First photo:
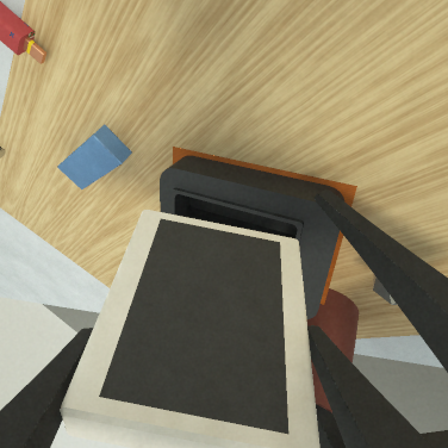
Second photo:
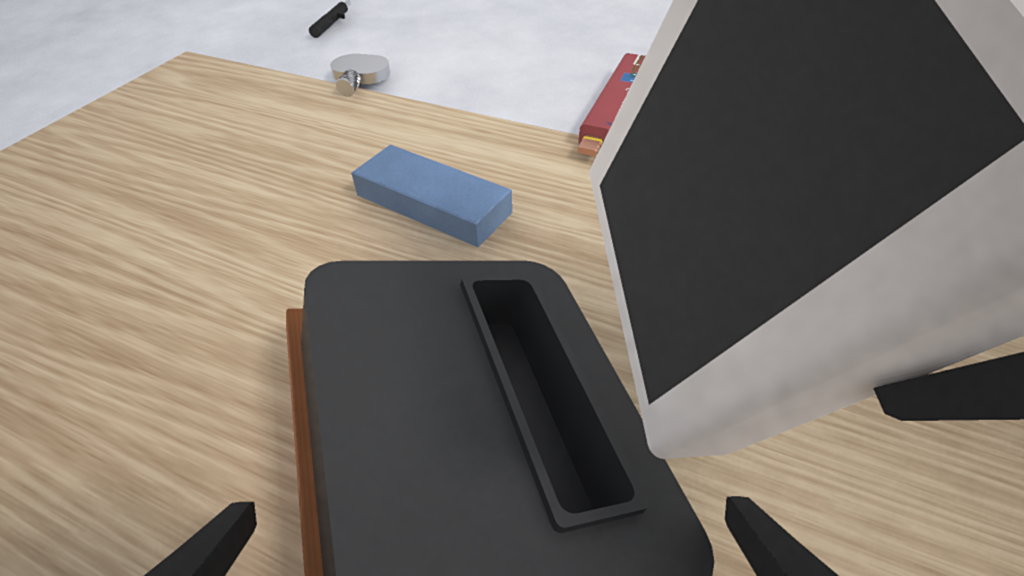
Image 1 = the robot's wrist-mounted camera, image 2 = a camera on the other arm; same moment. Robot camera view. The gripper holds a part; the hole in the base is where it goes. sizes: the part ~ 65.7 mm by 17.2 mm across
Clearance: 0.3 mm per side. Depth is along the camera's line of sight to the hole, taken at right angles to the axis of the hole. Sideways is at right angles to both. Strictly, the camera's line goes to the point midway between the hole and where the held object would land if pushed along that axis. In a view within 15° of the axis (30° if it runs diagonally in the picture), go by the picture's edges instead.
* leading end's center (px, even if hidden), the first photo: (218, 236)
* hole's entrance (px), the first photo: (231, 223)
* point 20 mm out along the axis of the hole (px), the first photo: (216, 244)
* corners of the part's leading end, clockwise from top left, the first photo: (145, 209), (296, 239), (286, 261), (144, 233)
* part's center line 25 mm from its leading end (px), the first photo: (211, 284)
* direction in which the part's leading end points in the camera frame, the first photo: [0.12, -0.61, 0.78]
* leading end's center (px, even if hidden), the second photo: (651, 295)
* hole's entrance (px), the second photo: (543, 374)
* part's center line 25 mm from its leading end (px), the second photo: (713, 226)
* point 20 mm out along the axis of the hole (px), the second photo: (572, 316)
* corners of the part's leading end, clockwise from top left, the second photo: (592, 174), (650, 177), (726, 448), (653, 453)
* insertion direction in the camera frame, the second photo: [-0.27, 0.72, 0.63]
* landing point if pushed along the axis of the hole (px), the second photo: (595, 385)
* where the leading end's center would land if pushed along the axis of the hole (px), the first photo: (242, 204)

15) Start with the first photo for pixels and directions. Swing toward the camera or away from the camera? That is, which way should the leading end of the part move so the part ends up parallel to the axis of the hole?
away

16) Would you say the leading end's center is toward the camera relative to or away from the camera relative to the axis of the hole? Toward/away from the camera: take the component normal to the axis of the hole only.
toward

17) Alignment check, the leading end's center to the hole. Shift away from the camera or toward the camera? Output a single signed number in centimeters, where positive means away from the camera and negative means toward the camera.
1.34

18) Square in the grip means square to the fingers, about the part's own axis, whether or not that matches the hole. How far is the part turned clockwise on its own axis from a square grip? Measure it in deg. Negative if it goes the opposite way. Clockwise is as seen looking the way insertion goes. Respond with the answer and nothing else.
9

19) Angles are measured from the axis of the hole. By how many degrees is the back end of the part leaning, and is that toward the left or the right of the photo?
20°, toward the right.

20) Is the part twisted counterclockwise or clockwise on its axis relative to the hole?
clockwise

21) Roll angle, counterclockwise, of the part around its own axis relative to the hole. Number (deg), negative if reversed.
-9
